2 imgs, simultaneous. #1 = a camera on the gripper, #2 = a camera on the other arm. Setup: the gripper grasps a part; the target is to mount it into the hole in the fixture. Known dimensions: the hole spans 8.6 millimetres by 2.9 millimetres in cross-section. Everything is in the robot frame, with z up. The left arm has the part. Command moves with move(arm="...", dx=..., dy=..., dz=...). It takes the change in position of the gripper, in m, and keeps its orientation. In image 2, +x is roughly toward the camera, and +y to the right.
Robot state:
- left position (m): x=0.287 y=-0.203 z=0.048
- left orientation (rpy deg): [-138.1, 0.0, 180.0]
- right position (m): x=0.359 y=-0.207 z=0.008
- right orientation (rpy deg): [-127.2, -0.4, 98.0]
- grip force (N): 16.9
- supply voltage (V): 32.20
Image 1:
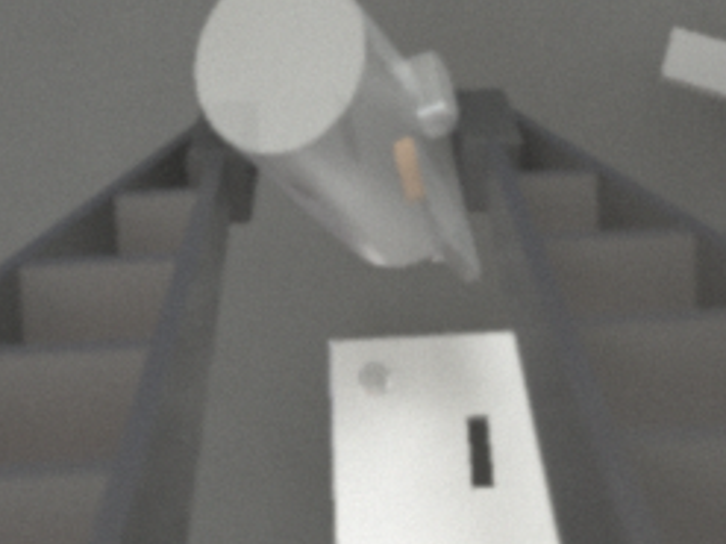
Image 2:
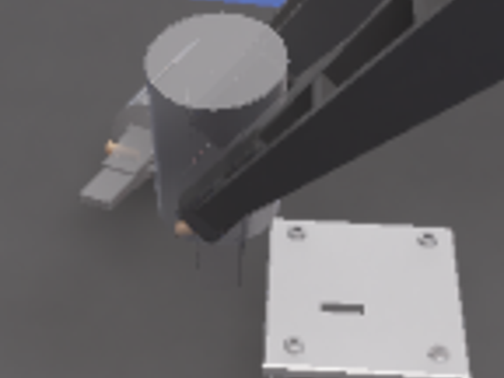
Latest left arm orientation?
[-138.1, 0.0, 180.0]
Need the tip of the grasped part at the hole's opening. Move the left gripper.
move(arm="left", dx=0.000, dy=0.024, dz=-0.003)
